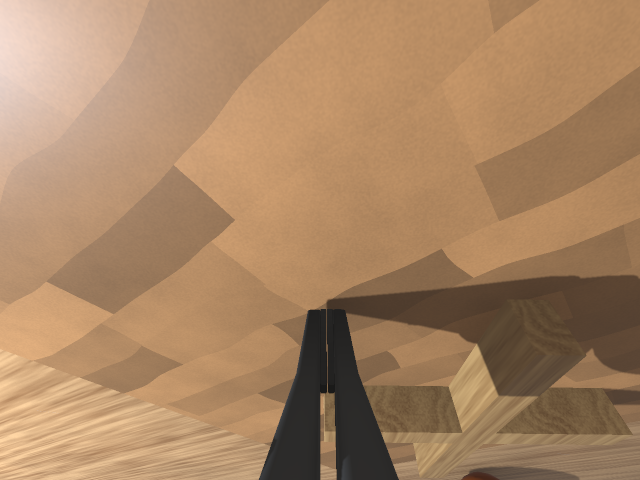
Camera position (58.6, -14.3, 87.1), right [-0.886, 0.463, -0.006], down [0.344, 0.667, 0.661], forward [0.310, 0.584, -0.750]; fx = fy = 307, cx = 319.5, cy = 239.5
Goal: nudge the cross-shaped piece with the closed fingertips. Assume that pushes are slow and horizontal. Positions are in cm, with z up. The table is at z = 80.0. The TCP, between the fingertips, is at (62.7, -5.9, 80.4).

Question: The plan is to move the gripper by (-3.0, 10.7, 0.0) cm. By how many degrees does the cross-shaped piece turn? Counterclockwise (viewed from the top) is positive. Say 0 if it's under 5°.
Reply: 0
